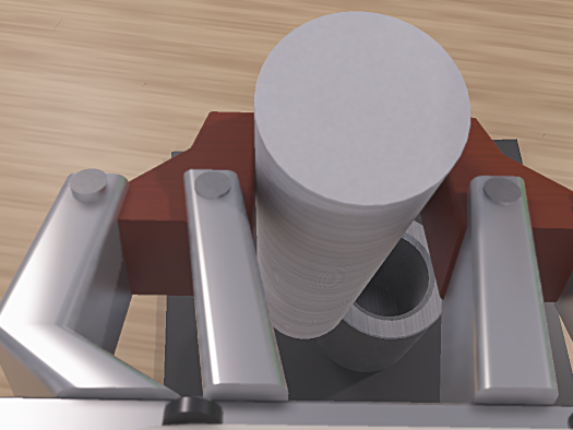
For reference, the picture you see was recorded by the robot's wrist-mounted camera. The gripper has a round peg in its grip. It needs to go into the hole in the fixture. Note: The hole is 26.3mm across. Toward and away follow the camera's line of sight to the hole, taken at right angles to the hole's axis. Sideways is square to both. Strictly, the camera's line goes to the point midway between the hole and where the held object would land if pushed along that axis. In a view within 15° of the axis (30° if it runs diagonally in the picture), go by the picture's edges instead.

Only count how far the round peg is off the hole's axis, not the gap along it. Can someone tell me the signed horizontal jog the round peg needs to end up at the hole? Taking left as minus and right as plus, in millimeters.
+21 mm
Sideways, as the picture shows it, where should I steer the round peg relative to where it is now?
Further right
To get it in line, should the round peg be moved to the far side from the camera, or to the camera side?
To the far side from the camera, 18 mm.
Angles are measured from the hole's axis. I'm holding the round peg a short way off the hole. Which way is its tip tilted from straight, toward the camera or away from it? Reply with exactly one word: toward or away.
away
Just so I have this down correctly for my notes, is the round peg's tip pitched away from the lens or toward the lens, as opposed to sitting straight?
Away
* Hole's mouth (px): (386, 272)
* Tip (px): (303, 291)
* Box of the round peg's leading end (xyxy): [258, 247, 349, 338]
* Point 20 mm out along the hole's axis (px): (397, 250)
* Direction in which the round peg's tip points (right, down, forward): [-0.03, 0.38, 0.92]
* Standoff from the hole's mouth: 13 mm
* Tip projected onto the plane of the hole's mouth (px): (301, 303)
